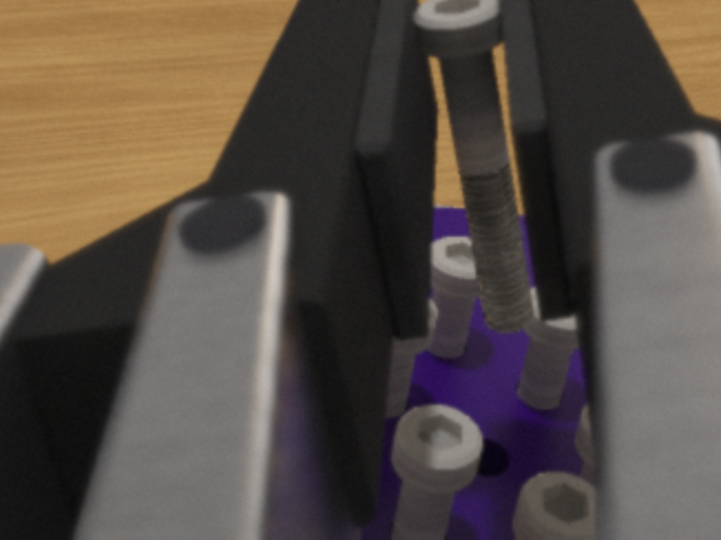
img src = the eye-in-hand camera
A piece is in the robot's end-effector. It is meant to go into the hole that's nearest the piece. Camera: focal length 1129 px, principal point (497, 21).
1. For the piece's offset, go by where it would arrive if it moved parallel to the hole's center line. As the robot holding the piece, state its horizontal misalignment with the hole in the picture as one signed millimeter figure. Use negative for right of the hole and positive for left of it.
+0.7 mm

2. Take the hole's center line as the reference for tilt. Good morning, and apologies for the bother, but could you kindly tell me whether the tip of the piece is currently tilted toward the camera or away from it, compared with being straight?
Away

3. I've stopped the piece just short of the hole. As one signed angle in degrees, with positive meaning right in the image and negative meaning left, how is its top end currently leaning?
-18.4°

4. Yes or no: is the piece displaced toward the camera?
No

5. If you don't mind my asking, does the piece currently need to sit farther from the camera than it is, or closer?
closer
